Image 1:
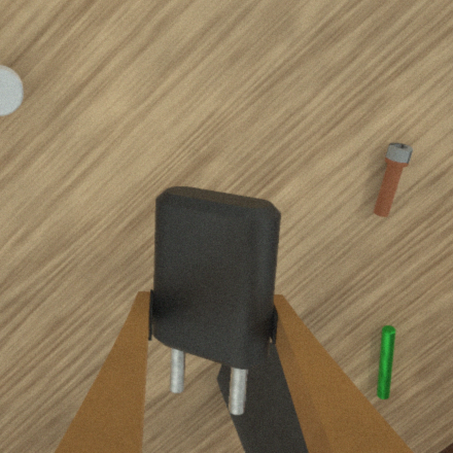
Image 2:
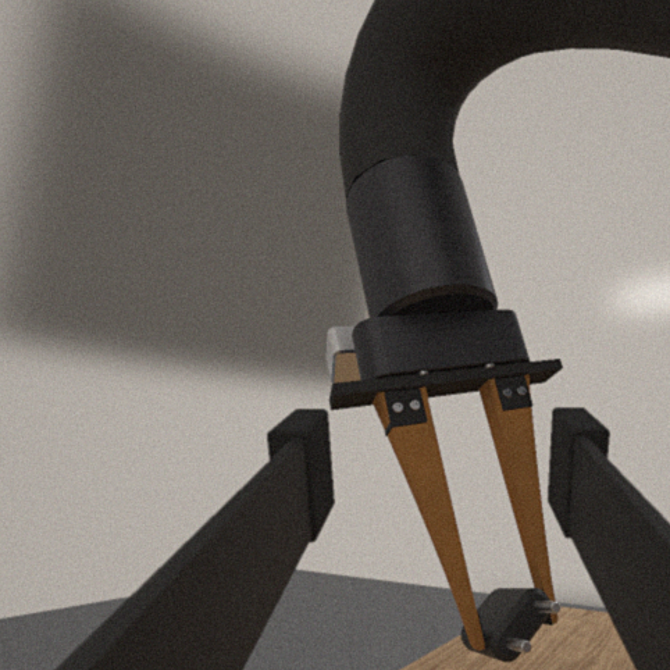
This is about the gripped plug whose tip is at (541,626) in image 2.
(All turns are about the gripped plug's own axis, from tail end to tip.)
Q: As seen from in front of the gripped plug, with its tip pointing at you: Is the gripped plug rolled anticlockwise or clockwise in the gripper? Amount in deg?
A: anticlockwise, 30.6 degrees

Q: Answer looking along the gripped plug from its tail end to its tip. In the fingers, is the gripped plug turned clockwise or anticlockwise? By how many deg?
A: clockwise, 30.6 degrees

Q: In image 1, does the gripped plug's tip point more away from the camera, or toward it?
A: away

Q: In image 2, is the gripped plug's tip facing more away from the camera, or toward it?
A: toward
